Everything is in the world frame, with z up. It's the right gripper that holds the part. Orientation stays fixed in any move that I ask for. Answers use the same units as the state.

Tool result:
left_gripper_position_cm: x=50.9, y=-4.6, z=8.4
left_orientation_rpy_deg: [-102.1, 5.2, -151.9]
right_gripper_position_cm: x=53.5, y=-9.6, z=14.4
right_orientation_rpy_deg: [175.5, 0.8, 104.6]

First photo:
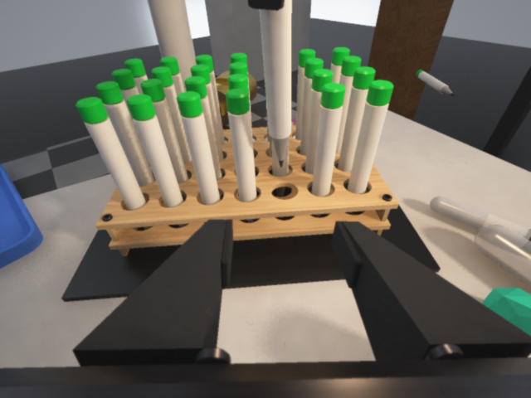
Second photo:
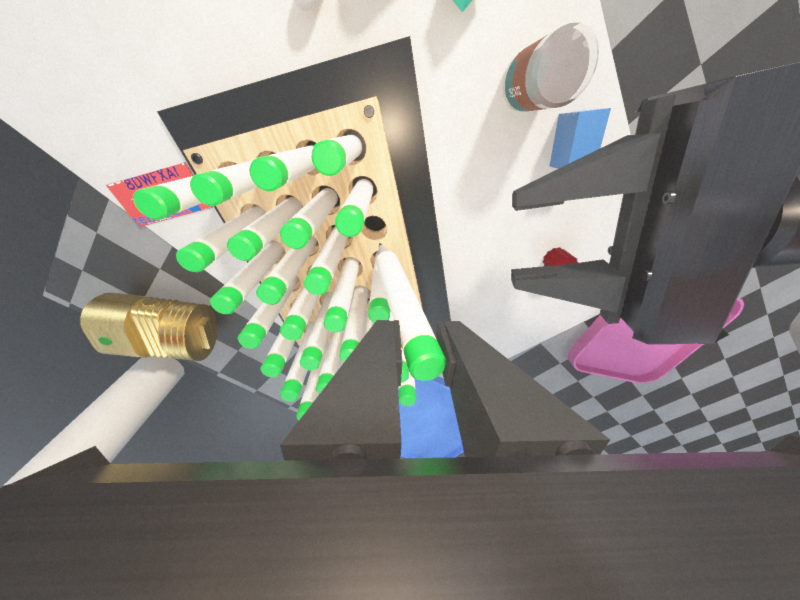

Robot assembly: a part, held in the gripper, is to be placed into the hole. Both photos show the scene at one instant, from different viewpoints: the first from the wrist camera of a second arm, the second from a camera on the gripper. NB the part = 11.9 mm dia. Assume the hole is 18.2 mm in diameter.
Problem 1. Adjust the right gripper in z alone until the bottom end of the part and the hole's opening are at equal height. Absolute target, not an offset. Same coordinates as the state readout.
x=53.5, y=-9.6, z=12.1
